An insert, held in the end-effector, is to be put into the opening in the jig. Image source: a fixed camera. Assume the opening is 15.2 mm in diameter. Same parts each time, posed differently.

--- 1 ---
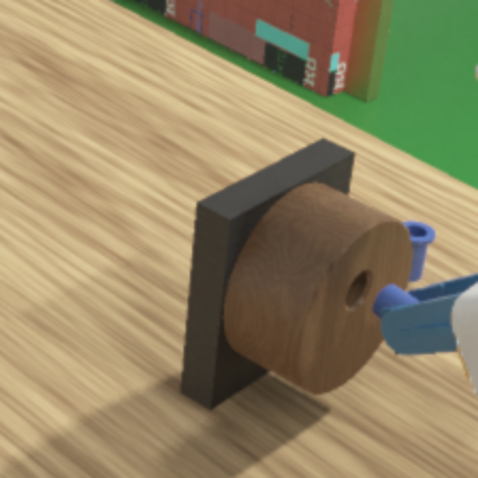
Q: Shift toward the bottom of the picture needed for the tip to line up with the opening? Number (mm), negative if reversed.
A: +1.2
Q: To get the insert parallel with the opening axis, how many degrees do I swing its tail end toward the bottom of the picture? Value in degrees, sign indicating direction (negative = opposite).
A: -5
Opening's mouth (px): [359, 290]

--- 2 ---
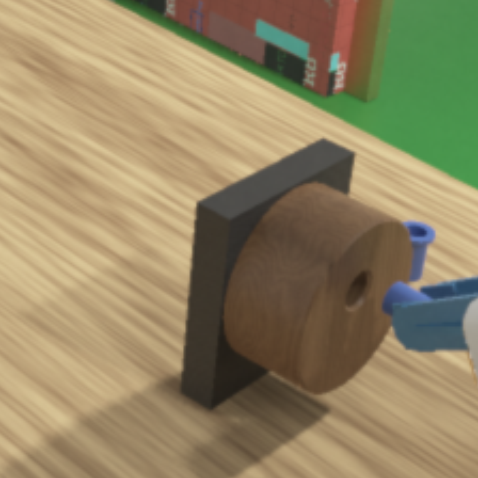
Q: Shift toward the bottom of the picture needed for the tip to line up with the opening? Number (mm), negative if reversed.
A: +3.5
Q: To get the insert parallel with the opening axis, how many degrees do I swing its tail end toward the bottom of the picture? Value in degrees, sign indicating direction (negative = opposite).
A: -2
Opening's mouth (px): [359, 290]

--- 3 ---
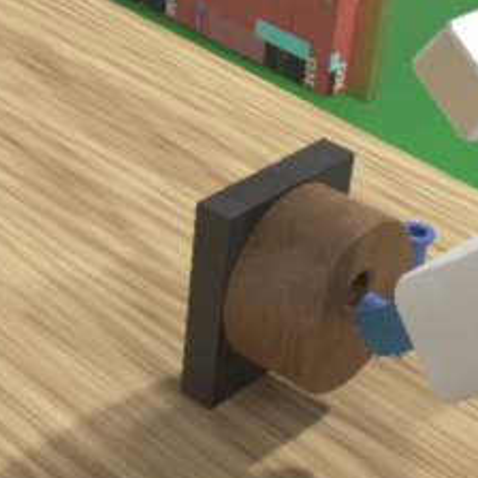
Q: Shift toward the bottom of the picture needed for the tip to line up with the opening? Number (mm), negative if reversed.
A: -5.1
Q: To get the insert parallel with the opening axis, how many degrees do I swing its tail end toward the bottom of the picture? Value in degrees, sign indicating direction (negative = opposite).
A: -5
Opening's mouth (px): [359, 290]

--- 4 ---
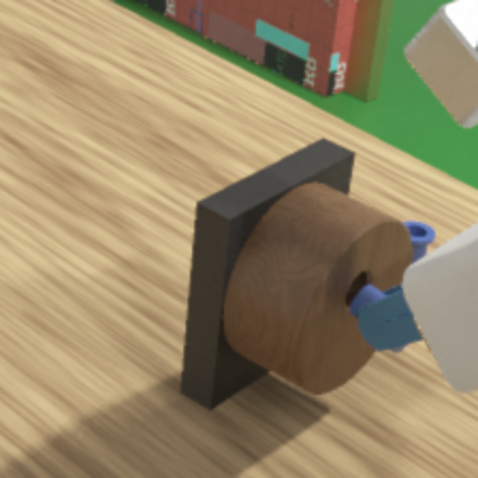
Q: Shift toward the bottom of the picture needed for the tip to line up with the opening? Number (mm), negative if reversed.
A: -2.7
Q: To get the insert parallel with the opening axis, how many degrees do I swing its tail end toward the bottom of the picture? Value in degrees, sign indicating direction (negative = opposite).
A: -8
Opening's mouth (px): [359, 290]
